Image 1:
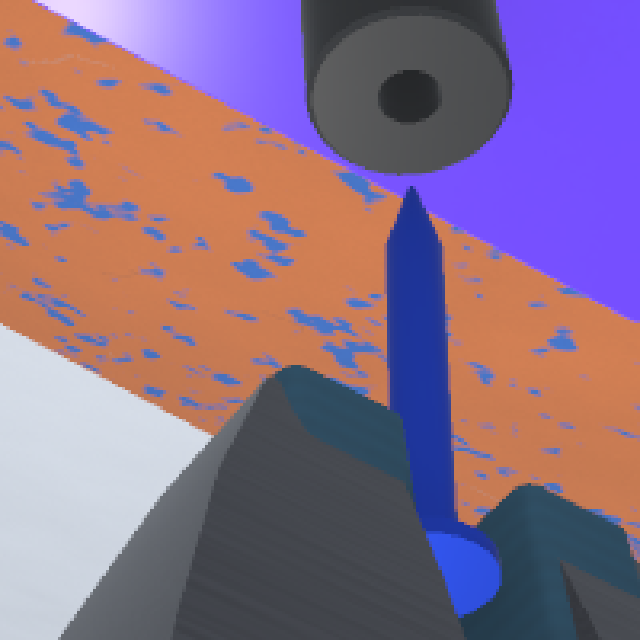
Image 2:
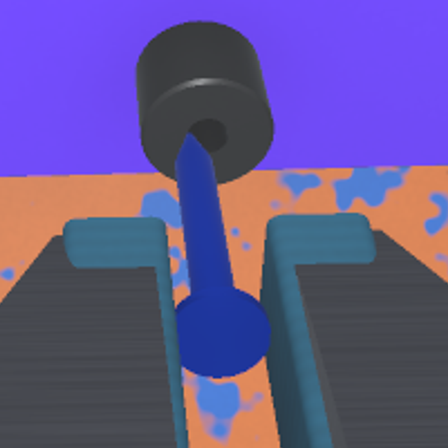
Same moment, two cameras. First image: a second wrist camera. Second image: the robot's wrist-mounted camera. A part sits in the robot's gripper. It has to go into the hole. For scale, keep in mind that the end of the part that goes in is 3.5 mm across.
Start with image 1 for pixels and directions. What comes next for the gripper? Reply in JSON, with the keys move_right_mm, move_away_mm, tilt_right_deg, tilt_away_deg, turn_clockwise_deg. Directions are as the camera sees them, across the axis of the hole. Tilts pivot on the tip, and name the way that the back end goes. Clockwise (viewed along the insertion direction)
{"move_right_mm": 0.7, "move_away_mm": -4.1, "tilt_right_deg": 4, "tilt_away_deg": -5, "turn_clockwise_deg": 0}
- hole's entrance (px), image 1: [409, 96]
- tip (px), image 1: [411, 189]
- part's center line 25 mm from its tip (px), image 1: [423, 513]
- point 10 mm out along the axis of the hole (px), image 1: [423, 193]
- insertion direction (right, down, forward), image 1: [0.00, -0.55, 0.83]
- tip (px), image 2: [189, 135]
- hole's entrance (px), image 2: [207, 135]
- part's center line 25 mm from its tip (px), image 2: [214, 302]
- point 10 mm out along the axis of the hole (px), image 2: [218, 202]
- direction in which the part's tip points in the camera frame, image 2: [-0.01, -0.38, 0.93]
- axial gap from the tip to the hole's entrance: 4.3 mm
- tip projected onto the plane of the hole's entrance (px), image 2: [185, 108]
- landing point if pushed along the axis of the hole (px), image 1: [406, 148]

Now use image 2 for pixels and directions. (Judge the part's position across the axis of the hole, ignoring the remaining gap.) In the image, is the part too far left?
Yes

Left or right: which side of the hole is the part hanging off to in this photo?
left
